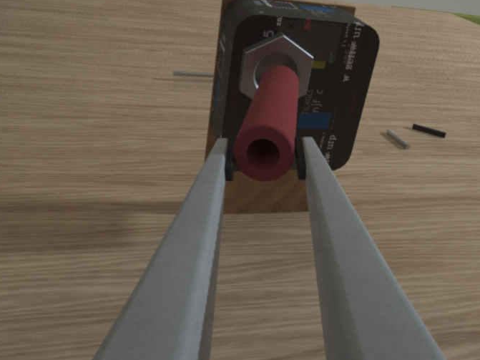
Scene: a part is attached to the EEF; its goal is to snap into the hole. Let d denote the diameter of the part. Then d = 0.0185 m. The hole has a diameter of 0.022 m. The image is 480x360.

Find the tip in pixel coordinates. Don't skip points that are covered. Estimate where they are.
(279, 84)
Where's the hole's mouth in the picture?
(277, 74)
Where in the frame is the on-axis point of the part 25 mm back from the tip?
(276, 98)
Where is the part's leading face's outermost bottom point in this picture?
(279, 102)
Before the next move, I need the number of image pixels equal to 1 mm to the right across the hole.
2.0
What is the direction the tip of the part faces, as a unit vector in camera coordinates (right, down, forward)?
[0.09, -0.27, 0.96]
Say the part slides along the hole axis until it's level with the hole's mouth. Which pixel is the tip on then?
(276, 78)
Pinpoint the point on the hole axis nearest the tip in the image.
(280, 79)
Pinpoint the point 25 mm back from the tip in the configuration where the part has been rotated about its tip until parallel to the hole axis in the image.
(294, 106)
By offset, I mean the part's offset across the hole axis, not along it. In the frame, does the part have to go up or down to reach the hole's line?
It has to go up in the frame.
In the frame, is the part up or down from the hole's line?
It's down from the line in the frame.
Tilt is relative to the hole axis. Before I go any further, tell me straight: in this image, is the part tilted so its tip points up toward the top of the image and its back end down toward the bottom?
No
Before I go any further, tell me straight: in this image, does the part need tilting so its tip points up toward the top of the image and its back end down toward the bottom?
Yes
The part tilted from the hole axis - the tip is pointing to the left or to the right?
Right
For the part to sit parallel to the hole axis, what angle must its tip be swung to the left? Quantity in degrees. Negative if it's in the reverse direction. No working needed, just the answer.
18
